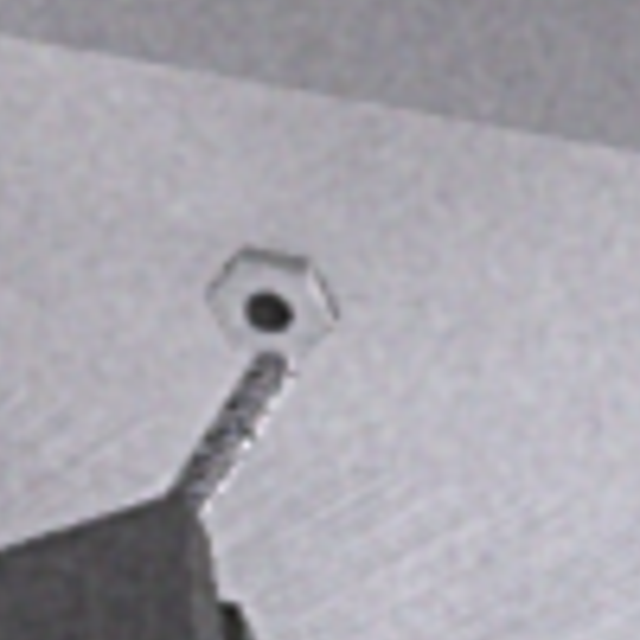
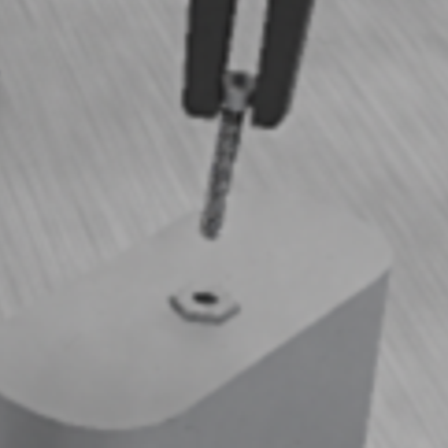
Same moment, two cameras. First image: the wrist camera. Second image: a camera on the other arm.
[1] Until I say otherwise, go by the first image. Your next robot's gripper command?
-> Tilt the held screw's tail end 7.1 deg to the right and 12.5 deg toward the viewer, pivoting on its tip. Move the held screw 1.8 mm to the left and 2.3 mm away from the viewer. Then push it straight in.
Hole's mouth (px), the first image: [268, 312]
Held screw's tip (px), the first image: [276, 365]
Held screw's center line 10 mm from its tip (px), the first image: [205, 475]
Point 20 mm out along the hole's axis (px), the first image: [184, 498]
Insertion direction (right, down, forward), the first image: [0.31, -0.43, 0.85]
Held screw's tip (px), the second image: [209, 232]
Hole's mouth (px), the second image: [205, 298]
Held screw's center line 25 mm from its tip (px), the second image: [239, 80]
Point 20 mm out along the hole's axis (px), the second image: [220, 157]
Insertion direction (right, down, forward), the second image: [-0.07, 0.91, 0.40]
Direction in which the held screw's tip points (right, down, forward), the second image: [-0.11, 0.78, 0.61]
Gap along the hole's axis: 7.9 mm
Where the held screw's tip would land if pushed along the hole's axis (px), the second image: [203, 287]
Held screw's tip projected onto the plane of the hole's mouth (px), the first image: [304, 297]
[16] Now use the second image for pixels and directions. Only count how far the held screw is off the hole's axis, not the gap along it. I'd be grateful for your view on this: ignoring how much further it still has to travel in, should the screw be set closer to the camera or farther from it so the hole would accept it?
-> closer
